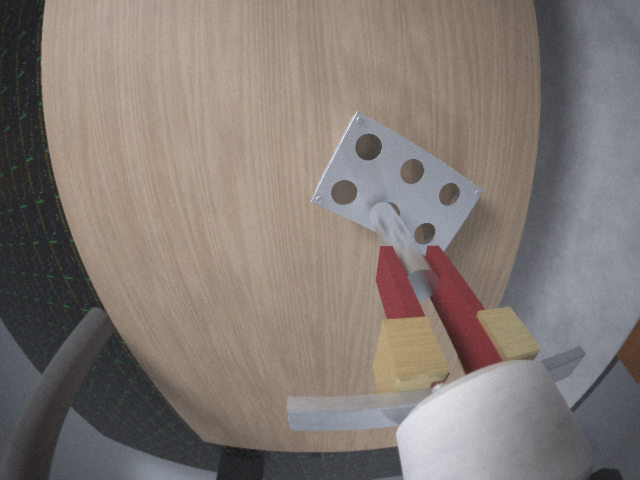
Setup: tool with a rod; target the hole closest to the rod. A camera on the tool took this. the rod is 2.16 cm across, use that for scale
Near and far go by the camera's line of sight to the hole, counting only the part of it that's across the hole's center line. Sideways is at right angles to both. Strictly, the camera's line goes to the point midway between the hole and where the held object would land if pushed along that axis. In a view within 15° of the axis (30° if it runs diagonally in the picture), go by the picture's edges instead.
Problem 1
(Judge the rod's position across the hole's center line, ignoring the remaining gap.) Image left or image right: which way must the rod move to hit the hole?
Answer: Image right
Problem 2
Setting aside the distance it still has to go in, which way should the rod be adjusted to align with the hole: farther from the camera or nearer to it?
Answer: Farther
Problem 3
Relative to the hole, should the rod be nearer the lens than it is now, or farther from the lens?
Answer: Farther
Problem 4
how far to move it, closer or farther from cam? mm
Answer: farther, 6.1 mm
